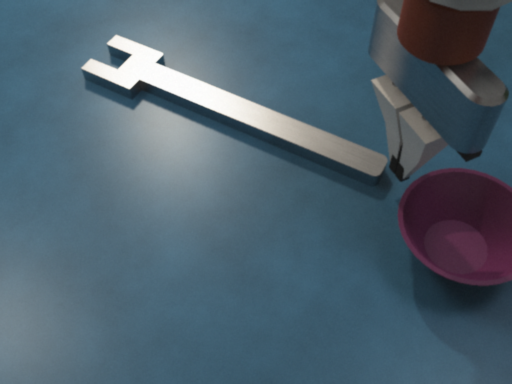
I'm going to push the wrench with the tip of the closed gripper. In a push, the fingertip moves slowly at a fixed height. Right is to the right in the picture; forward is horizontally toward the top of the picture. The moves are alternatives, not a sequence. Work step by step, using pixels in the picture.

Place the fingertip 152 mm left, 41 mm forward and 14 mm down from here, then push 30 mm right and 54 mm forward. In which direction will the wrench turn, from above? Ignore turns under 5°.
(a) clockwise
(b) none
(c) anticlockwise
Center of mass: (217, 105)
Path: (205, 144) to (242, 97)
Looking along the push, its line passes 13 mm right of the center of mass.
Pushing on the right turns it counterclockwise.
Answer: c

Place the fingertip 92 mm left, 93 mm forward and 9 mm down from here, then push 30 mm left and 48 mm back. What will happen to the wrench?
Center of mass: (217, 105)
Path: (275, 95) to (240, 136)
Looking along the push, its line passes 38 mm left of the center of mass.
Pushing on the left turns it clockwise.
Answer: It slides, and turns clockwise by about 20° (seen from above).

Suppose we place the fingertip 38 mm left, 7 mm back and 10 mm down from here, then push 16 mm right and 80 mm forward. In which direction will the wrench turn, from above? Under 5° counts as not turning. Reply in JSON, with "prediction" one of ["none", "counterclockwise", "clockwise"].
Center of mass: (217, 105)
Path: (348, 187) to (358, 112)
Looking along the push, its line passes 121 mm right of the center of mass.
Pushing on the right turns it counterclockwise.
Answer: {"prediction": "counterclockwise"}
